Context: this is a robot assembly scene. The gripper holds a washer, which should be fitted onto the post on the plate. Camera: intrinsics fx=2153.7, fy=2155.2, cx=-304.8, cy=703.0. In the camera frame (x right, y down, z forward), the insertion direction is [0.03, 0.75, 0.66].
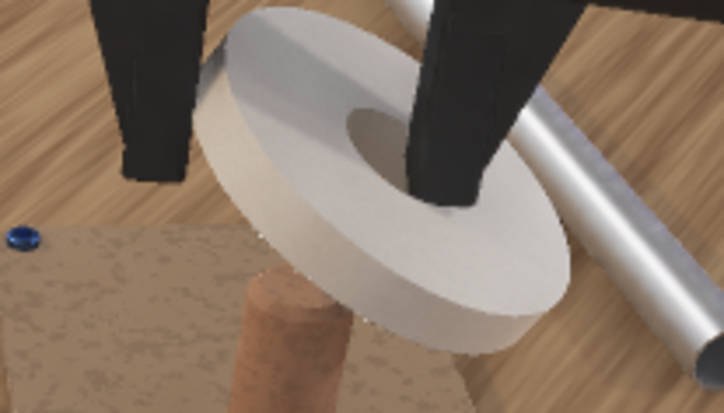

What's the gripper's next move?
Tilt the washer's back end 29° to the left, pivoting on its bottom. Move the washer 4.9 mm to the left and 5.4 mm away from the viewer. Then guide it straight on.

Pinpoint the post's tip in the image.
(303, 285)

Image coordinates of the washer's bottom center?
(362, 197)

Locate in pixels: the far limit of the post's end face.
(307, 263)

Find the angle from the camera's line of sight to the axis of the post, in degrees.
60

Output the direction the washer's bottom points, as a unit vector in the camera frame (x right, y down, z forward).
[-0.43, 0.55, 0.71]

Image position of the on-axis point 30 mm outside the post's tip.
(344, 58)

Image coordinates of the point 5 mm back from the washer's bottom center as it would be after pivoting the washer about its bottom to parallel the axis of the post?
(370, 158)

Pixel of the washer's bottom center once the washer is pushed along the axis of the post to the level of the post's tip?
(340, 312)
